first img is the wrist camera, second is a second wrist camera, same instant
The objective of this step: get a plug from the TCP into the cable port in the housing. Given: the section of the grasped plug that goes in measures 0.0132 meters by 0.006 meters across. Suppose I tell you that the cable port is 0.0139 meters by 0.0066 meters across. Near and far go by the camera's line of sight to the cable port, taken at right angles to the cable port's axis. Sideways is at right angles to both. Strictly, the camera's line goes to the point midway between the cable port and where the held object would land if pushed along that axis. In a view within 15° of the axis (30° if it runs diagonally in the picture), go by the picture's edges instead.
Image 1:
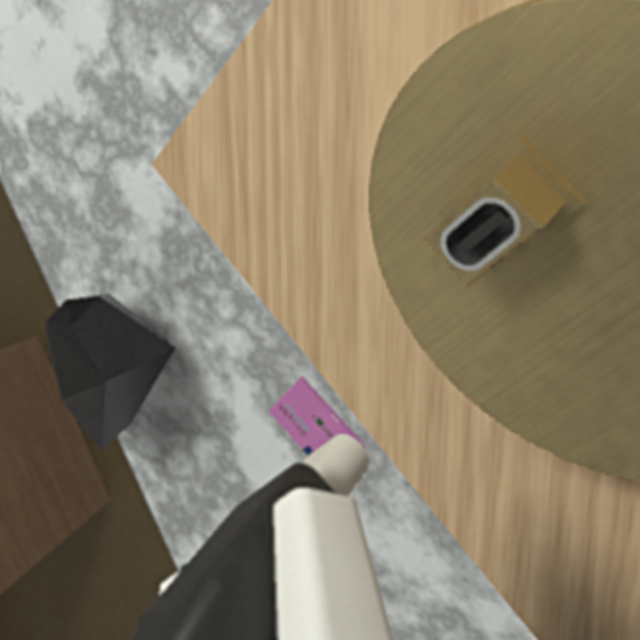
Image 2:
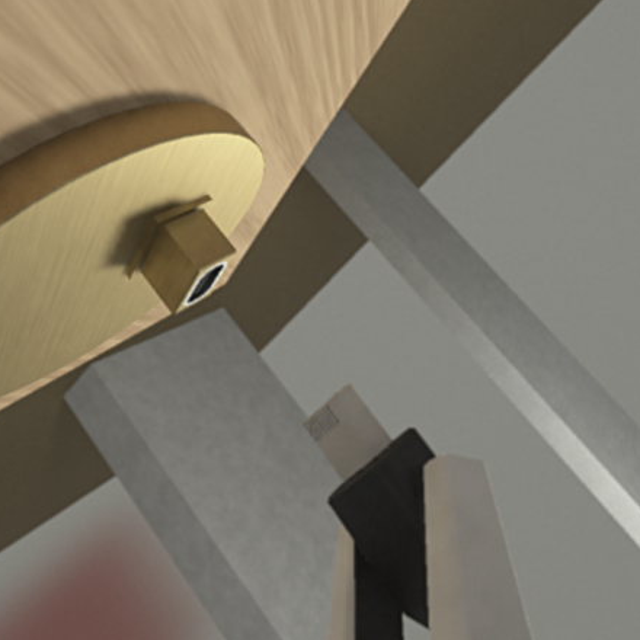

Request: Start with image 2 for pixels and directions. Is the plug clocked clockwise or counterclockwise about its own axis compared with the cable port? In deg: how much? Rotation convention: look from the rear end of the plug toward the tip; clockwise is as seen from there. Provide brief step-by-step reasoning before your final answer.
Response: Across its tip, its midline runs from [314, 412] to [337, 394]
Matched to the cable port, that would run from [314, 412] to [337, 394]
So it's rolled about 0°
Final answer: 0 degrees

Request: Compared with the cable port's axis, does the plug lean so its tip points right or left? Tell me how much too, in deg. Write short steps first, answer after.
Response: Tip at [326, 403]
20 mm back along its center line: [399, 505]
If it were straight, that would be at [403, 501]
The difference has a component of 5.7 px left
At about 6.42 px/mm, that's 5.7 / 6.42 = 0.9 mm
Its rear end leans asin(0.9 / 20) = 3° that way, so its tip points right
Final answer: Right, 3 degrees

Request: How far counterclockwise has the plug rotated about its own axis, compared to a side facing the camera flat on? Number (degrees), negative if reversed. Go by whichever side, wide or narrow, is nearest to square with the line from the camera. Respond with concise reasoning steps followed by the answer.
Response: Across its tip, its midline runs from [314, 412] to [337, 394]
Square to the camera, that would run from [312, 415] to [339, 392]
So it's rolled about 35° clockwise
Final answer: -35

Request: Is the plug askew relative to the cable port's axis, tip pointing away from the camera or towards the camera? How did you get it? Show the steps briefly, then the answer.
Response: If it were straight, the plug would be seen about 89° from end-on
It's seen about 87° from end-on
Its rear end leans 89 - 87 = 2° towards the camera, so its tip points away from the camera
Final answer: Away

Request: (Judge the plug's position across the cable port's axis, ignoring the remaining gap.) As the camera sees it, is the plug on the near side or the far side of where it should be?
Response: the near side

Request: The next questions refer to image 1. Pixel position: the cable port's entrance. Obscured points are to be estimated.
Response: [479, 234]

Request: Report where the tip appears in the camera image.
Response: [335, 463]

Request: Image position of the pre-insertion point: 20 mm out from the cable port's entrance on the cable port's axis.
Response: [428, 283]

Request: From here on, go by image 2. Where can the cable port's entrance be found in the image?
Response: [205, 283]

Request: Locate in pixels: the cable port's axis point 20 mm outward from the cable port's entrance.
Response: [261, 356]

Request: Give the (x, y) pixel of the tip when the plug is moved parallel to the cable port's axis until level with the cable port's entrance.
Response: [201, 245]

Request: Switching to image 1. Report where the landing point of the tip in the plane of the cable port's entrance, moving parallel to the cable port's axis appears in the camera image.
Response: [439, 345]
